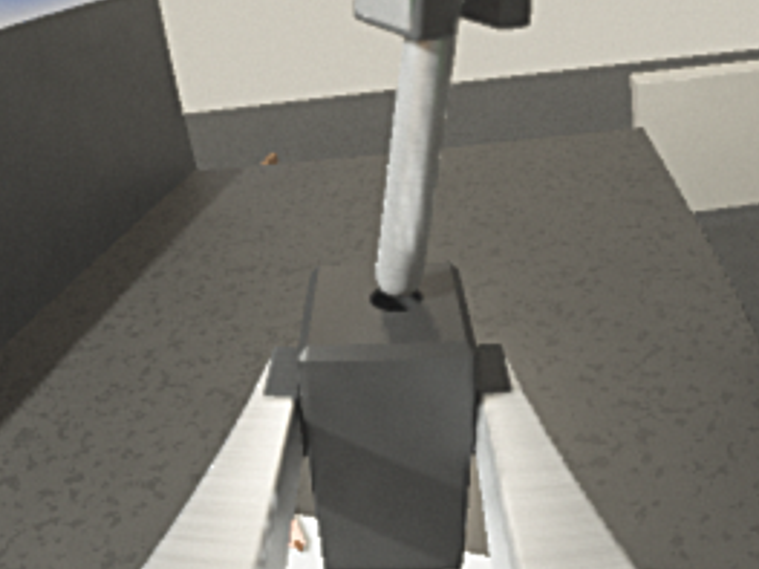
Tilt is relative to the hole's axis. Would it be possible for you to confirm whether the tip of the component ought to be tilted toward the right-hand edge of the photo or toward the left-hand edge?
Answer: It ought to be tilted toward the right-hand edge.
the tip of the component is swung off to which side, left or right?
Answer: left
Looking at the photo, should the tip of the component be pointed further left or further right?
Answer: It should be pointed further right.
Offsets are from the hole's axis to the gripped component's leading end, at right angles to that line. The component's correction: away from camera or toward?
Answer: Toward the camera.
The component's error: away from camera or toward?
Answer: Away from the camera.
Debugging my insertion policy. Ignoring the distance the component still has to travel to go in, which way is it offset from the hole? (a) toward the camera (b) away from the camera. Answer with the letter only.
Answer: b
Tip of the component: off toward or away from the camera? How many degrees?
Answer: Away, 3°
